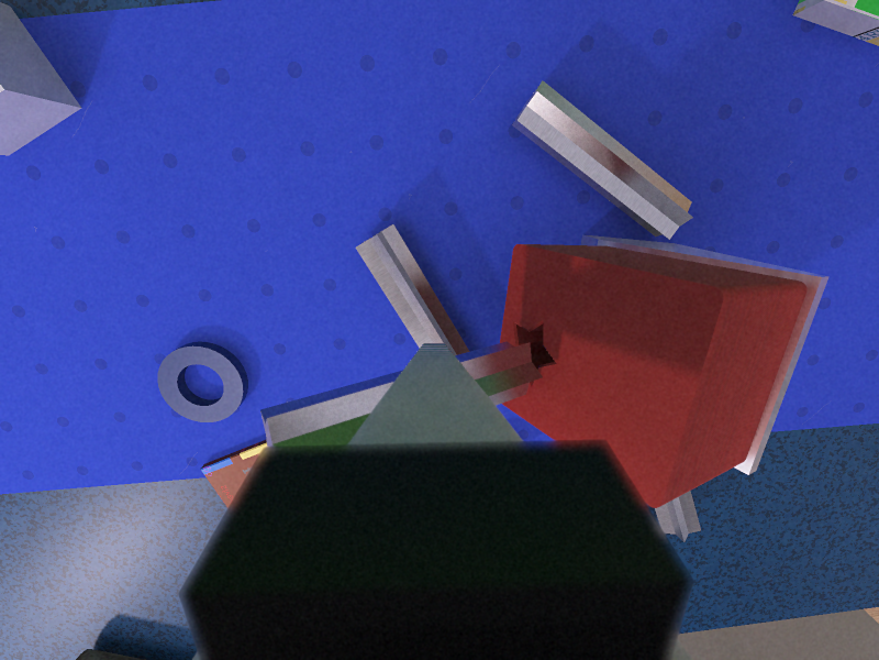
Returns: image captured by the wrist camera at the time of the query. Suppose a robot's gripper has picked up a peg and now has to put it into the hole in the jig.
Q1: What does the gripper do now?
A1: Tilt the peg's back end 6° toward the top of the picture and 3° toward the viewer, pivoting on its tip. Shift the peg 4.7 mm toward the top of the picture and 1.2 mm away from the viewer. Then guide it straight in.
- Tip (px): (521, 365)
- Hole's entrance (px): (529, 350)
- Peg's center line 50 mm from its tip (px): (385, 408)
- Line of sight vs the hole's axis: 47°
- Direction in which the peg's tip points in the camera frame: [0.85, -0.20, 0.48]
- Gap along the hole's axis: 5.8 mm
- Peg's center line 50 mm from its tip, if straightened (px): (386, 389)
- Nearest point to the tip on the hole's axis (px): (516, 352)
